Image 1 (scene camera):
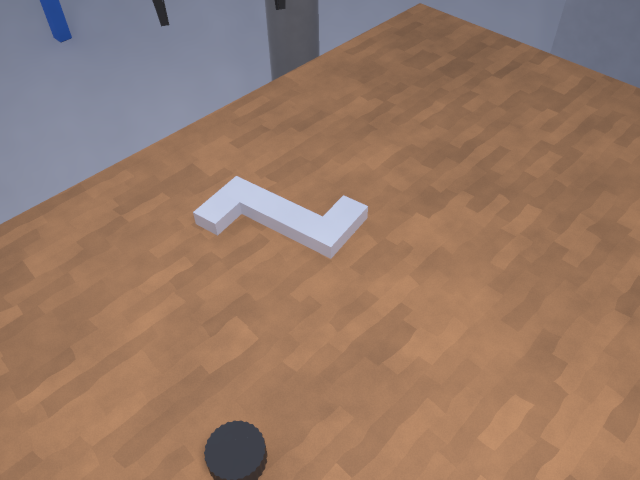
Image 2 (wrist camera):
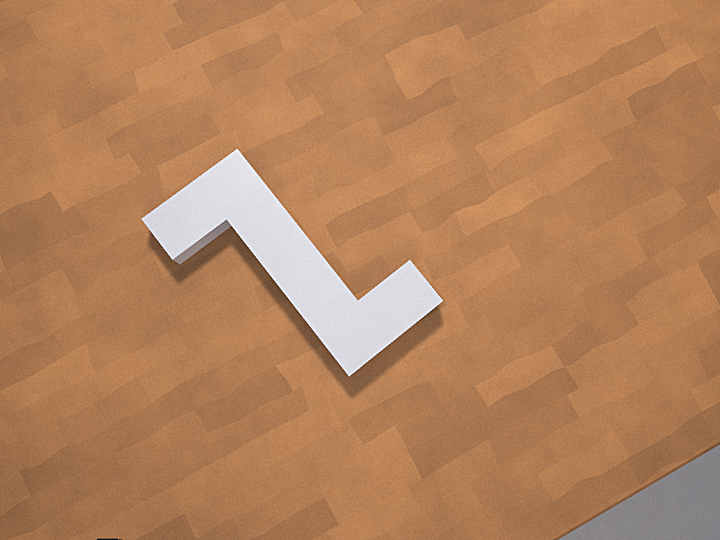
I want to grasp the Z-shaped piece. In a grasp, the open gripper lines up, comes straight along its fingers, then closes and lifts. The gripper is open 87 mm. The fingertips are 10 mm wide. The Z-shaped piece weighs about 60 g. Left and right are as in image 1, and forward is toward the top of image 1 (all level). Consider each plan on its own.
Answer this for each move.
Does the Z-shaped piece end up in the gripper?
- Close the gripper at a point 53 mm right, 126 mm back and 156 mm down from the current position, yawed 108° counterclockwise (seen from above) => No.
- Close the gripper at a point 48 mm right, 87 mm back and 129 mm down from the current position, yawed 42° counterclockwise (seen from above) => Yes.
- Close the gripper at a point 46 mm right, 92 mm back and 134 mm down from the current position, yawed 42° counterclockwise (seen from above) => Yes.
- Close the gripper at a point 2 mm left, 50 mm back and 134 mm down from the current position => No.
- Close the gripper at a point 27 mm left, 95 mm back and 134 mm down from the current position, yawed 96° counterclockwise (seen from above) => No.
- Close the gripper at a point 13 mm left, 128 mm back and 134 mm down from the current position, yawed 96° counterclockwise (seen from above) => No.
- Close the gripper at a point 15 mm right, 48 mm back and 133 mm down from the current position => No.
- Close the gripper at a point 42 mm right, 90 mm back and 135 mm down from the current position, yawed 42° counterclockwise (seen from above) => Yes.
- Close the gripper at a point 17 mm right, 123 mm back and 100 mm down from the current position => No.
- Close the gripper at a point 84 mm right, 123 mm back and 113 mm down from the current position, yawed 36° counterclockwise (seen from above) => No.
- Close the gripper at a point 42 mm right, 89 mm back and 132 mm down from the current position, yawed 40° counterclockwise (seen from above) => Yes.
